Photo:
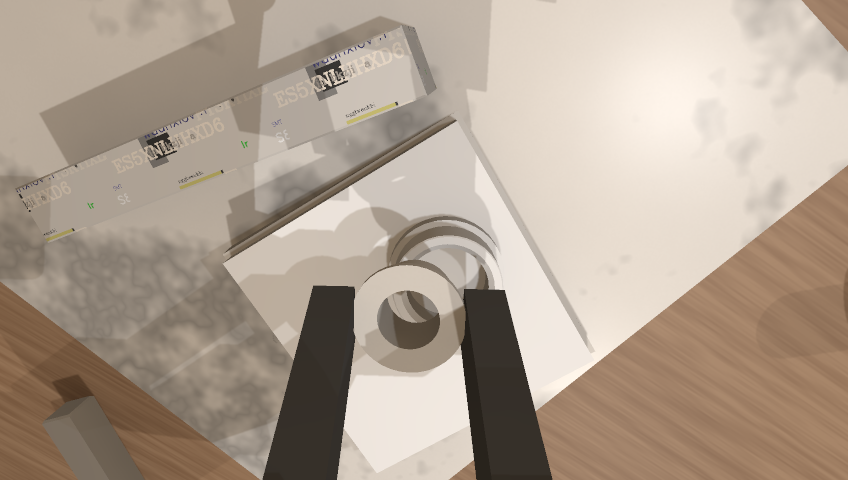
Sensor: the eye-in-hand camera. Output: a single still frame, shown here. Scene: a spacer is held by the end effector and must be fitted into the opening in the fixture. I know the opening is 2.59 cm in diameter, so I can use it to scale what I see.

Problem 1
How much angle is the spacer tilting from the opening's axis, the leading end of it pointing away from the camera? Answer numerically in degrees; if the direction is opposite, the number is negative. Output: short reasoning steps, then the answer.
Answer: Leading end at (415, 296)
10 mm back along its center line: (411, 309)
If it were straight, that would be at (415, 309)
The difference has a component of 0.2 px toward the camera
At about 3.36 px/mm, that's 0.2 / 3.36 = 0.1 mm
Its back end leans asin(0.1 / 10) = 1° that way, so its leading end points away from the camera
Answer: 1

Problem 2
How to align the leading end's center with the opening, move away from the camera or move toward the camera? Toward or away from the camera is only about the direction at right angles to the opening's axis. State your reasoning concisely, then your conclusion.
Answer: Leading end at (415, 296), opening at (447, 289)
Gap along the axis ≈ 9.2 mm
Pushed straight in, it lands at (415, 285)
Its miss has a component of 5.4 px toward the camera
Scale that way ≈ 3.03 px/mm
Offset = 5.4 / 3.03 = 1.8 mm
Answer: away

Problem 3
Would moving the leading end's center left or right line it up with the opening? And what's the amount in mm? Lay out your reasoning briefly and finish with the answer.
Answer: Leading end at (415, 296), opening at (447, 289)
Gap along the axis ≈ 9.2 mm
Pushed straight in, it lands at (415, 285)
Its miss has a component of 31.6 px left
Scale that way ≈ 3.22 px/mm
Offset = 31.6 / 3.22 = 9.8 mm
Answer: right, 9.8 mm

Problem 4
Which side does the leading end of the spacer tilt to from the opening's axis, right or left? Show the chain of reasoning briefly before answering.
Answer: Leading end at (415, 296)
10 mm back along its center line: (411, 309)
If it were straight, that would be at (415, 309)
The difference has a component of 3.4 px left
At about 3.62 px/mm, that's 3.4 / 3.62 = 0.9 mm
Its back end leans asin(0.9 / 10) = 5° that way, so its leading end points right
Answer: right

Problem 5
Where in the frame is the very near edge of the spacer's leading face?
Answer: (413, 259)

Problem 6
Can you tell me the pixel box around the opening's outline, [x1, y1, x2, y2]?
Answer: [406, 249, 489, 327]

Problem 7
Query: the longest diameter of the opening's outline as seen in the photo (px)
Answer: 83 px

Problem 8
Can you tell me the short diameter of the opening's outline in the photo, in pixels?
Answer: 78 px

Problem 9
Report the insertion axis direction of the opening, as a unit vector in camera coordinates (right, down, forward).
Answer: [0.00, -0.27, 0.96]

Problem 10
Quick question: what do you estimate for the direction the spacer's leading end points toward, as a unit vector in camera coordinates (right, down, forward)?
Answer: [0.09, -0.26, 0.96]

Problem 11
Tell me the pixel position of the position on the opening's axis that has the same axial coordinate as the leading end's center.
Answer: (449, 300)
